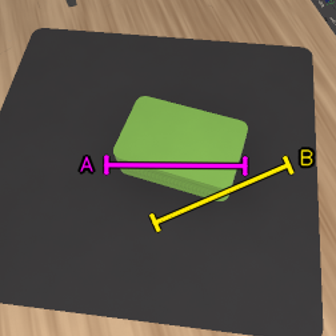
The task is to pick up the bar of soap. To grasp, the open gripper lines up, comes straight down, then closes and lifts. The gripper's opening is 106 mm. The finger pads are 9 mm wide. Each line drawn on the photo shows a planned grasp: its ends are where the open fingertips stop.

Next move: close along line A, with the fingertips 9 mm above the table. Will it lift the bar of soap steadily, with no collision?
Yes.
